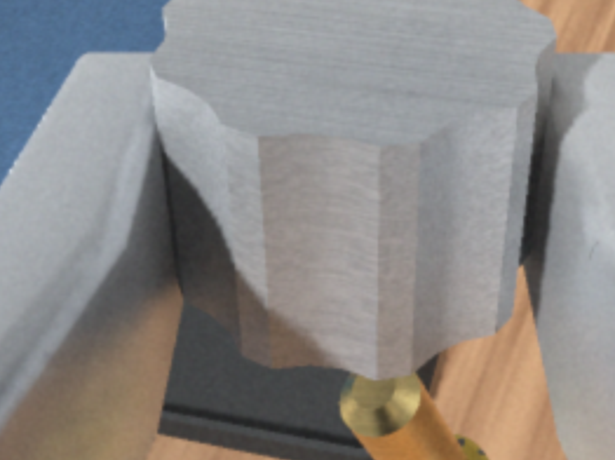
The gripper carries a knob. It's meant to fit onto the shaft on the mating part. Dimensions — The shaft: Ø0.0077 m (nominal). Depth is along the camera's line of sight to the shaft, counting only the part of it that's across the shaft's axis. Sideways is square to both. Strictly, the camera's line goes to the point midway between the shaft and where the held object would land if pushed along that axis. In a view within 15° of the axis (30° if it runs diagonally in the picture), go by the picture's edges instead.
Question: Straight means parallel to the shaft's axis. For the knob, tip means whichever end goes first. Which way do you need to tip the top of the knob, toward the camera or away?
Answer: toward
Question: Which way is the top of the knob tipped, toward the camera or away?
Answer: away
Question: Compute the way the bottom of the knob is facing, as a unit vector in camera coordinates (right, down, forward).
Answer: [0.00, 0.83, 0.55]
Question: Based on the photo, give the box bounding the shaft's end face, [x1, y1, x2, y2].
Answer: [352, 366, 395, 409]
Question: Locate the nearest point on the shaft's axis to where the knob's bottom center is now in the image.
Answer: (300, 282)
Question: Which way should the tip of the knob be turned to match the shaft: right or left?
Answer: Right
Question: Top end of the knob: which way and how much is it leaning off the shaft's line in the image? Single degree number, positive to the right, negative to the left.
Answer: 23.2°
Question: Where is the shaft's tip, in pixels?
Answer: (373, 387)
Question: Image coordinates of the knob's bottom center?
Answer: (353, 249)
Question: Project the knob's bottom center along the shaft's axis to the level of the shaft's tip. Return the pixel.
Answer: (419, 359)
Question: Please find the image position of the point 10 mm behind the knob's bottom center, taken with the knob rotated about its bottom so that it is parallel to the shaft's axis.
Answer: (307, 173)
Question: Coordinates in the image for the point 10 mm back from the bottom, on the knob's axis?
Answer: (352, 142)
